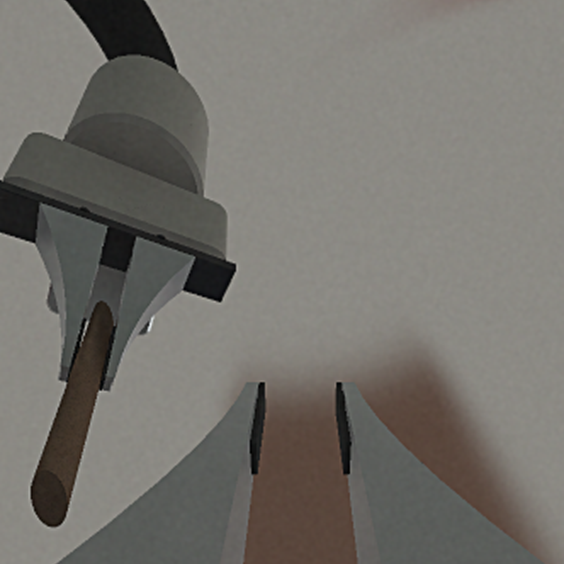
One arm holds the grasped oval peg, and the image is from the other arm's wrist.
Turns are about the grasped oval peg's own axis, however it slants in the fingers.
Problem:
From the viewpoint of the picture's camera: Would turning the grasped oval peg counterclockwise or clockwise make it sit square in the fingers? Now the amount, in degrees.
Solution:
clockwise, 14°
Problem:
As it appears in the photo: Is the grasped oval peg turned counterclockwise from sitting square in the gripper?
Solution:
yes
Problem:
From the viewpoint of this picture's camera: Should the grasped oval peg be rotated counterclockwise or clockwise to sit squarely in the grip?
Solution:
clockwise
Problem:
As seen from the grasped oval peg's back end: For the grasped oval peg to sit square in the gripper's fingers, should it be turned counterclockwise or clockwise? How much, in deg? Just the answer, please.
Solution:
counterclockwise, 14°
